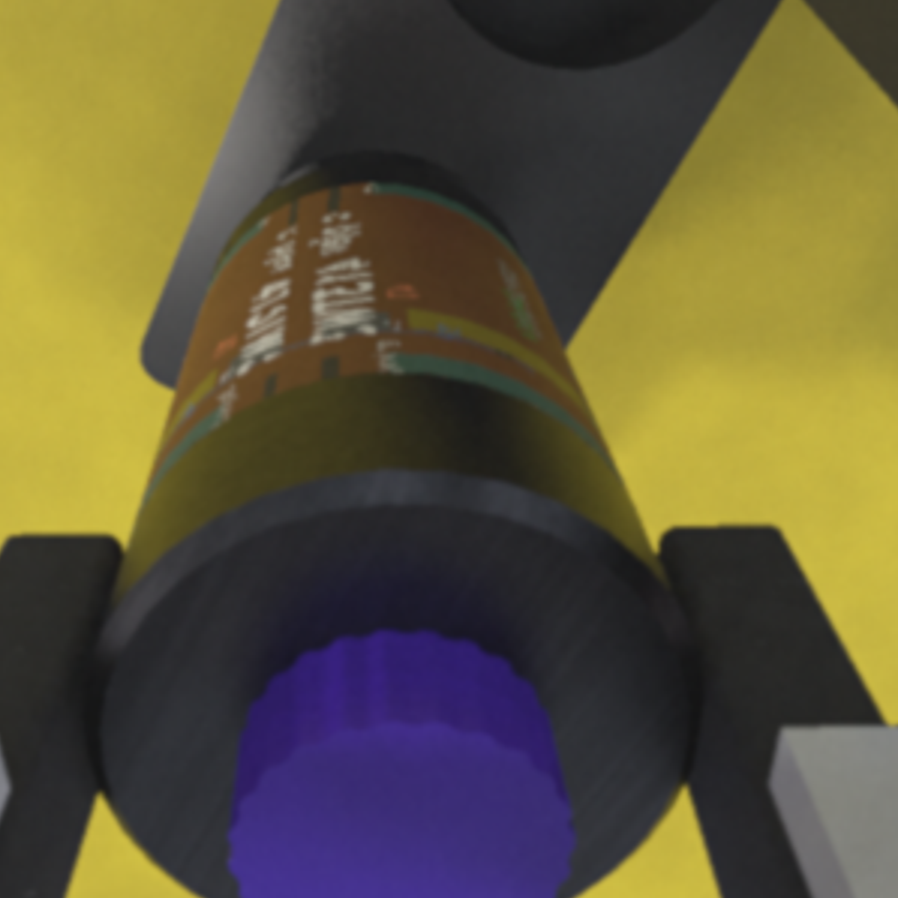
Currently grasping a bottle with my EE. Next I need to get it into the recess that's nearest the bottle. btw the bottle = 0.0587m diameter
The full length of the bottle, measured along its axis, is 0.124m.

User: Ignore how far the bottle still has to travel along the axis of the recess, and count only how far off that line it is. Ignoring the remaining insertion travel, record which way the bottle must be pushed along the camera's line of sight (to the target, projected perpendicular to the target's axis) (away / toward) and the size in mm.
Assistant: Away, 7 mm
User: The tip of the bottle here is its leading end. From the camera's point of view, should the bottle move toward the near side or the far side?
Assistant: Toward the far side.
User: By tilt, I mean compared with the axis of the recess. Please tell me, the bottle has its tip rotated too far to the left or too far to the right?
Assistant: Too far to the left.
